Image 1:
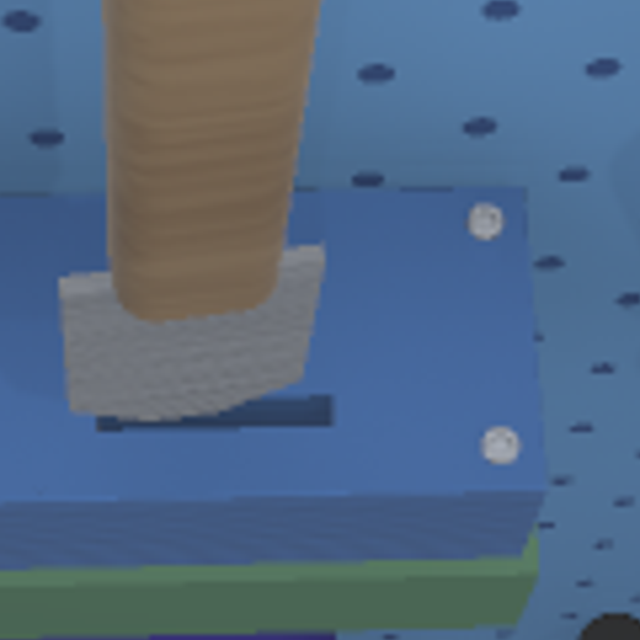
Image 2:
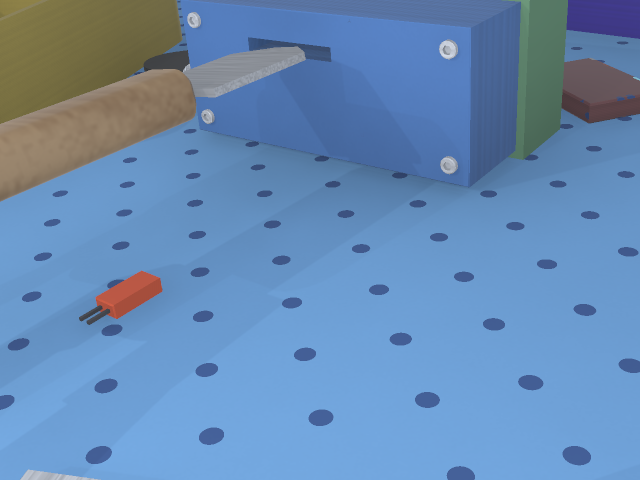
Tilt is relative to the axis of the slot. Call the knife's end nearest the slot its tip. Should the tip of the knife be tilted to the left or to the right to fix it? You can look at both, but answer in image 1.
The tip should be tilted to the right.
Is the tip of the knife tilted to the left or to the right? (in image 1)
The tip is tilted to the left.
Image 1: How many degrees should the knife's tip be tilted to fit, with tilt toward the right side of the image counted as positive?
3°
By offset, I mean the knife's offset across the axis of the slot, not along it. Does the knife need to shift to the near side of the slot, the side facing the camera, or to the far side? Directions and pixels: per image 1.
far
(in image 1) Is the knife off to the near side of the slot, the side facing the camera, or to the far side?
near
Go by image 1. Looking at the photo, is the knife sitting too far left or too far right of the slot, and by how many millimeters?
Too far left, 4 mm
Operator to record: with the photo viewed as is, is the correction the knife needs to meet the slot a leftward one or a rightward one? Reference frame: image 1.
Rightward
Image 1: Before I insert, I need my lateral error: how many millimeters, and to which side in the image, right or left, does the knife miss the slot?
4 mm, left
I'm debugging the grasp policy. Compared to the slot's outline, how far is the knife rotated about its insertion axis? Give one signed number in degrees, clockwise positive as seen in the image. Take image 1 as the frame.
-8°
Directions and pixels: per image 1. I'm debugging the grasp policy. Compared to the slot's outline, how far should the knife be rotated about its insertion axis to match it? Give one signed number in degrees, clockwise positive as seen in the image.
8°
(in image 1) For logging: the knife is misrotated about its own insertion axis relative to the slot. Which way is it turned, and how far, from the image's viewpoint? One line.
counterclockwise 8 degrees
